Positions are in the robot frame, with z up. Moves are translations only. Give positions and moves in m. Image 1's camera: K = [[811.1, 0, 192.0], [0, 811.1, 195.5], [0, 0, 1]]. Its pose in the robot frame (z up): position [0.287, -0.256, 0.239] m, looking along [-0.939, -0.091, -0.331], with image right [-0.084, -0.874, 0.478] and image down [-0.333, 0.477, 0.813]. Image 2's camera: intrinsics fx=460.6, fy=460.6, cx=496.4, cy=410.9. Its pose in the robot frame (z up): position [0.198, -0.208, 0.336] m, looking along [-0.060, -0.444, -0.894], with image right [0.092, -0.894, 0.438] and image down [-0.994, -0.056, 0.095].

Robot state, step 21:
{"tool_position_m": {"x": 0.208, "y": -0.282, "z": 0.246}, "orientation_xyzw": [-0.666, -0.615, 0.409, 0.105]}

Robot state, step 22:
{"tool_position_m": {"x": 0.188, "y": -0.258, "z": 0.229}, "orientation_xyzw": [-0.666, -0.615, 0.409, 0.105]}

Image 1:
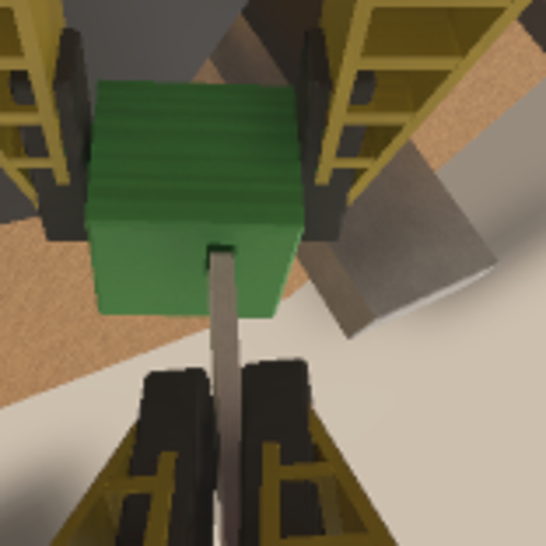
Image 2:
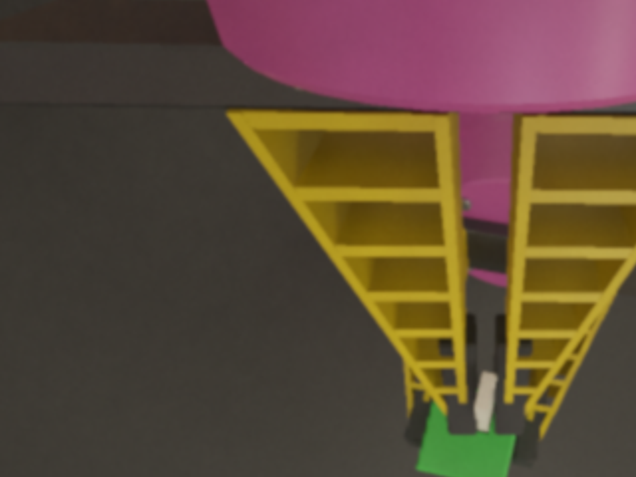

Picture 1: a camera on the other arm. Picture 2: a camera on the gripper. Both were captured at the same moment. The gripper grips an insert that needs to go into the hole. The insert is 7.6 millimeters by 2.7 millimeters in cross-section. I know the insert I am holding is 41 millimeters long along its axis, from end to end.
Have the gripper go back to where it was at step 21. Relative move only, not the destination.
{"x": 0.020, "y": -0.024, "z": 0.017}
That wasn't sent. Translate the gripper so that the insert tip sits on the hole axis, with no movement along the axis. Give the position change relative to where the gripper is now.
{"x": 0.000, "y": 0.000, "z": 0.000}
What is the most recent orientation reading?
[-0.666, -0.615, 0.409, 0.105]
